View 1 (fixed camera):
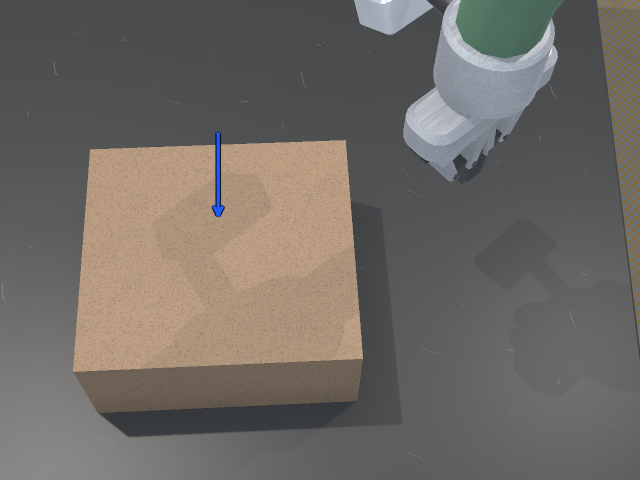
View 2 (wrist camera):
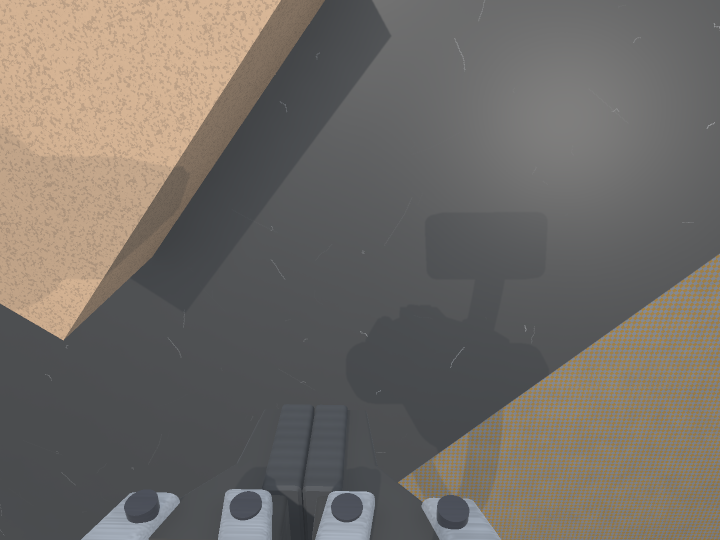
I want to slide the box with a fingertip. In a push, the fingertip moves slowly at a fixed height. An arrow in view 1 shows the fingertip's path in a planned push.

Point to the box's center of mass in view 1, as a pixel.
(223, 274)
